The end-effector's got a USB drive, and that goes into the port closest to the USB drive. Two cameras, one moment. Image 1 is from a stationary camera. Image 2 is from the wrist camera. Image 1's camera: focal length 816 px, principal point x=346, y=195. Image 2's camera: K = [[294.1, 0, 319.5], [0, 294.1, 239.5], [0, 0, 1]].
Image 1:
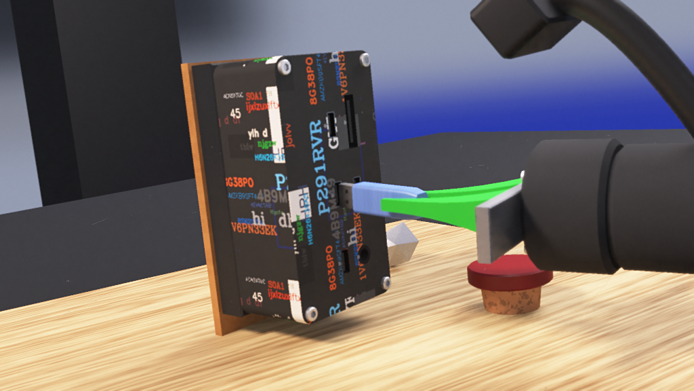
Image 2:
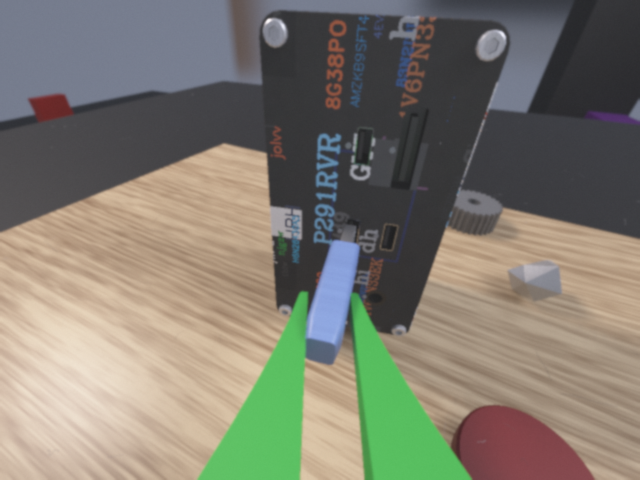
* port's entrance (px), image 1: x=338, y=193
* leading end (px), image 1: x=341, y=194
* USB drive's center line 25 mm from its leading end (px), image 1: x=378, y=199
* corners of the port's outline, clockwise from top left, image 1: x=334, y=182, x=340, y=181, x=343, y=204, x=336, y=206
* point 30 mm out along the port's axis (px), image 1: x=384, y=195
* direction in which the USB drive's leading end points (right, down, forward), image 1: [-0.72, -0.09, 0.68]
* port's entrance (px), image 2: x=352, y=232
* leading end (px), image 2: x=349, y=236
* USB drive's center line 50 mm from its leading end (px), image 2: x=321, y=344
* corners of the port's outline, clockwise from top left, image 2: x=347, y=219, x=359, y=220, x=356, y=245, x=345, y=243
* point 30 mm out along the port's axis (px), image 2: x=343, y=281
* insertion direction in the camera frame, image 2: [0.18, -0.57, 0.80]
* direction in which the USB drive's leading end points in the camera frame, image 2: [0.23, -0.61, 0.76]
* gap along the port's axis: 3.0 mm
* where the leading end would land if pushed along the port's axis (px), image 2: x=349, y=232
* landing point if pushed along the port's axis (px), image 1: x=337, y=194
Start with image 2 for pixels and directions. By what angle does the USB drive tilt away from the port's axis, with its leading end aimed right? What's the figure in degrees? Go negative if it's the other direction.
2
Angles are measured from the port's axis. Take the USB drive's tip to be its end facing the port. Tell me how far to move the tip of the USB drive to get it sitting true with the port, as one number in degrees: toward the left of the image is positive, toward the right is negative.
2°
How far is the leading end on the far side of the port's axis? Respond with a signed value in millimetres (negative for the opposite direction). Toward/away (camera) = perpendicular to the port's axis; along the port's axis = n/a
0.3
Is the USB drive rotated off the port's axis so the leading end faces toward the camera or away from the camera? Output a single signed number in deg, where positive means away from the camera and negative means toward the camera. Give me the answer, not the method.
-4
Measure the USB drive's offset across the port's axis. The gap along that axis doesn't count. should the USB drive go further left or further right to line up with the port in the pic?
further right
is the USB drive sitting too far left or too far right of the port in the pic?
too far left
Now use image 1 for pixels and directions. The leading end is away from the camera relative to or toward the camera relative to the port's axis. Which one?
toward
